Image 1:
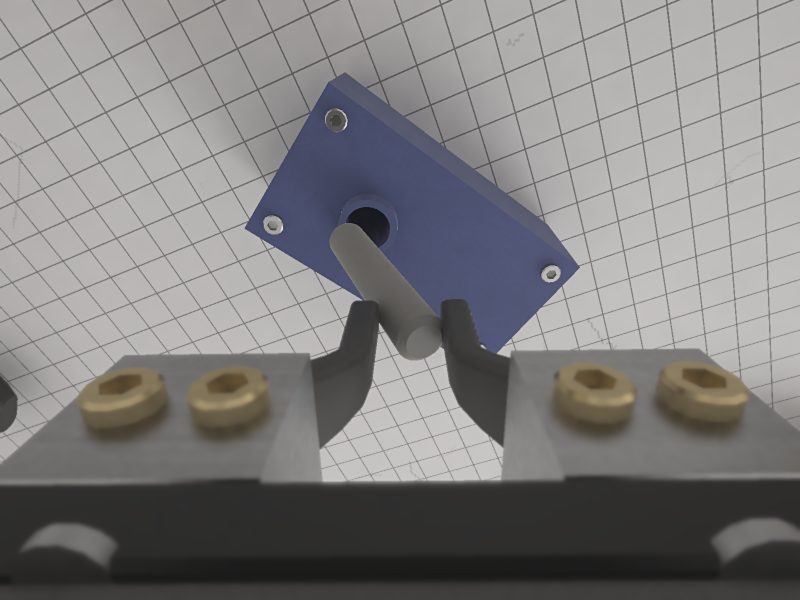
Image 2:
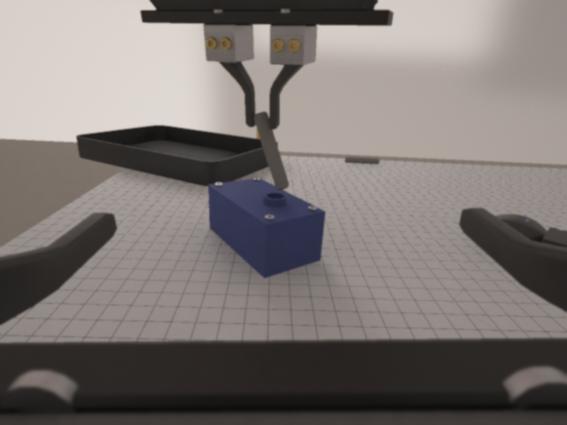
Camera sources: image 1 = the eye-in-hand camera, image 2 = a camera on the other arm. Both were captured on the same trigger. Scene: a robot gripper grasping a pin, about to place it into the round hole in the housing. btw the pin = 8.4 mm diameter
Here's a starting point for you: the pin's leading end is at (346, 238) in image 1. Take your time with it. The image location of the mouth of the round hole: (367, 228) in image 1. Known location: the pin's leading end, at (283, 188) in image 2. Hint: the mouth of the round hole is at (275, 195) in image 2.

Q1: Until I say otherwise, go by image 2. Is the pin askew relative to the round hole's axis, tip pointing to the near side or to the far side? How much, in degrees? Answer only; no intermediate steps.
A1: 8° to the near side
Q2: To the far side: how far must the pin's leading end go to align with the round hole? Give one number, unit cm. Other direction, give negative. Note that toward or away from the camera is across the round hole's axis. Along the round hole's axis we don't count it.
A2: 0.11
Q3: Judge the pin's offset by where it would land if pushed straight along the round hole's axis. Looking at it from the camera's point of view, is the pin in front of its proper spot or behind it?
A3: front
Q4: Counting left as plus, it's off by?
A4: -4.5 mm
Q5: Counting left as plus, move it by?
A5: 4.5 mm
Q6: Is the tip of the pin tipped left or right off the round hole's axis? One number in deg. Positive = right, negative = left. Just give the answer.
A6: 20
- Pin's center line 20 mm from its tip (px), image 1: (373, 274)
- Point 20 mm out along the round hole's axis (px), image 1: (360, 263)
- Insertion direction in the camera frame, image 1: [0.00, -0.49, 0.87]
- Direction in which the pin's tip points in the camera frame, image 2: [0.29, 0.93, 0.23]
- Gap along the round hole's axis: 0.51 cm
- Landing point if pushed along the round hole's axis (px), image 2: (282, 196)
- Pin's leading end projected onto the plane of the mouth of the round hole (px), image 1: (348, 230)
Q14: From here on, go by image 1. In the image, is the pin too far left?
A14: Yes
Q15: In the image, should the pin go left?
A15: No
